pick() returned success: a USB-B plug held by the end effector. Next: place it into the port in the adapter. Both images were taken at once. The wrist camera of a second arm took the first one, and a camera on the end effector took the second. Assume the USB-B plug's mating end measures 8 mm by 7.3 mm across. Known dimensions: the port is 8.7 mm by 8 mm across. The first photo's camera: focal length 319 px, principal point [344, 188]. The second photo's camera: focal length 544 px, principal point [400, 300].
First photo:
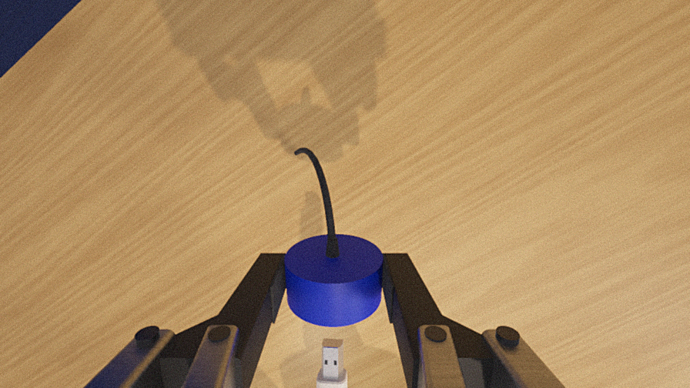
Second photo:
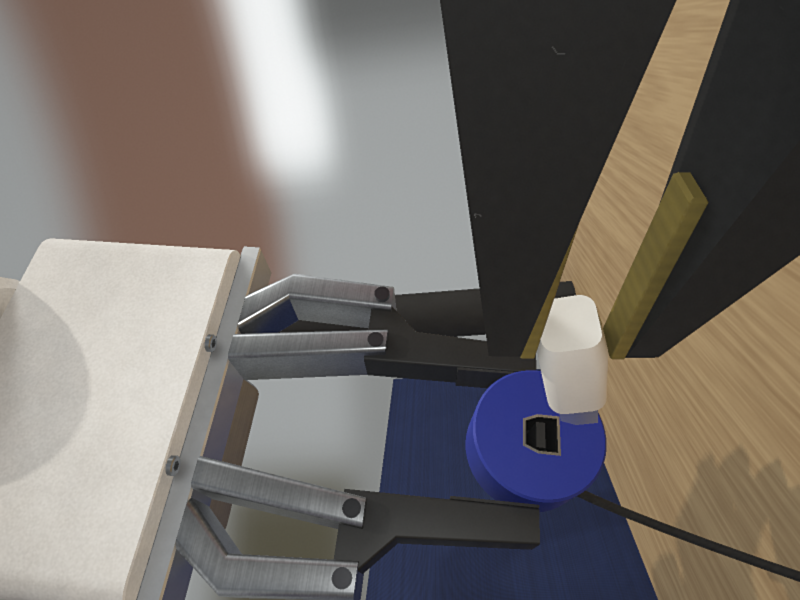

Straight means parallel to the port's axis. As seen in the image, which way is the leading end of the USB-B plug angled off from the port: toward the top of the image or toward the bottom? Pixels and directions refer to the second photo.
bottom
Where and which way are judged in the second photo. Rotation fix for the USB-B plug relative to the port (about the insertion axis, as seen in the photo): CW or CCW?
CW
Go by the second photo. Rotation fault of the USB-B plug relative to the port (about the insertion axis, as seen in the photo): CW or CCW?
CCW
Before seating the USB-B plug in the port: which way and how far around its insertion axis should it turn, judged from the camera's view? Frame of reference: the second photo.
clockwise 7°
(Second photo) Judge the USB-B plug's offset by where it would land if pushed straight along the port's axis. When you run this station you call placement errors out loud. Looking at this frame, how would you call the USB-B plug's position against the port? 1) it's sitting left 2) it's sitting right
2
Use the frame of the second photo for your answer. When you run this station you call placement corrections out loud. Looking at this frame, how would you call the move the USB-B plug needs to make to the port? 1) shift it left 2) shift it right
1
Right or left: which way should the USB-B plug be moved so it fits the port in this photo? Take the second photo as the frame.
left
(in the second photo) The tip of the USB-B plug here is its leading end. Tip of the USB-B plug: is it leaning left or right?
Right.
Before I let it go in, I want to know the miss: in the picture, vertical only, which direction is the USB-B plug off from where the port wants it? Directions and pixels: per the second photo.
Down
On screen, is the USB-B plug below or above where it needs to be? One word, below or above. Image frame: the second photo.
below
